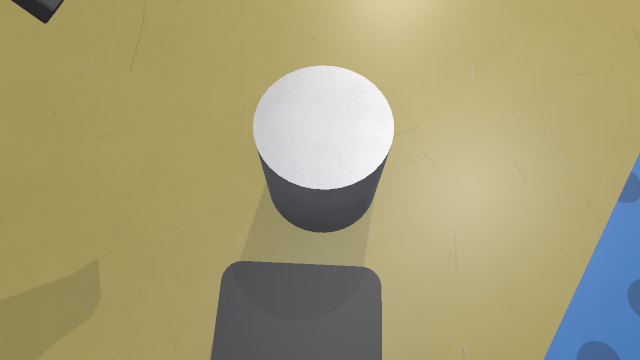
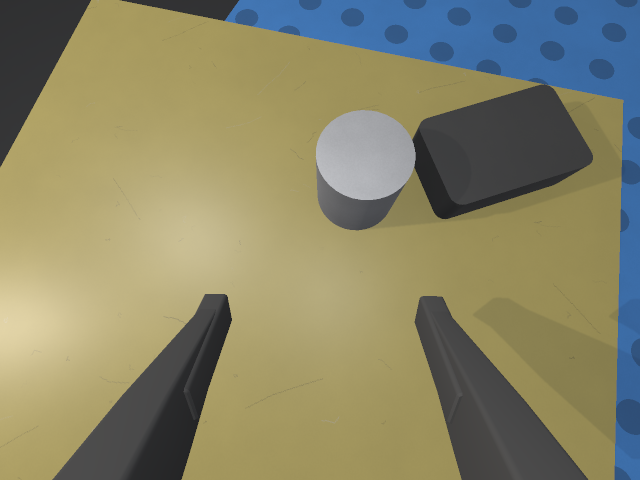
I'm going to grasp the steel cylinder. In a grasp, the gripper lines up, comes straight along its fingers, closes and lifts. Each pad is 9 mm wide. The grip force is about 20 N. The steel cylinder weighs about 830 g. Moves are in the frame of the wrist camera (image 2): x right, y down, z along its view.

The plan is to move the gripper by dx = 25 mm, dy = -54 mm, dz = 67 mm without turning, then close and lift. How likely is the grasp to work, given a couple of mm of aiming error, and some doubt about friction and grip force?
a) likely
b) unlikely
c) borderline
a

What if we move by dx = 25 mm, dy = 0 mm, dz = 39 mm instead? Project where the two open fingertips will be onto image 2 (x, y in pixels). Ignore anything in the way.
[309, 289] and [444, 290]

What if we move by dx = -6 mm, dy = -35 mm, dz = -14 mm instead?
[195, 195] and [410, 197]

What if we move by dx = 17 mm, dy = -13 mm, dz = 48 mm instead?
[294, 260] and [421, 261]

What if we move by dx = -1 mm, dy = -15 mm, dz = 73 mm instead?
[264, 252] and [374, 253]

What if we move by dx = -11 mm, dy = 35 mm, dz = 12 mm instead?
[210, 396] and [377, 398]

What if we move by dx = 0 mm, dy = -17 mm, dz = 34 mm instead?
[252, 252] and [392, 253]

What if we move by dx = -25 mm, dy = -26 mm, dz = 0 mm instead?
[154, 226] and [340, 228]

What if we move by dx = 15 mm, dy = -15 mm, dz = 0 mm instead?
[276, 261] and [463, 263]
